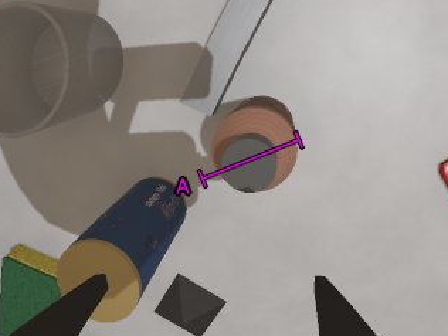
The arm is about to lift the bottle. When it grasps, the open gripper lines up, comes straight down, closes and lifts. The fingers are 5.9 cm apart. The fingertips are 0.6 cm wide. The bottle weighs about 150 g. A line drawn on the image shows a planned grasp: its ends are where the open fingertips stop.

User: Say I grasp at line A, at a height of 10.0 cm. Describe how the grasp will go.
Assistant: It's held firmly, and lifts cleanly.
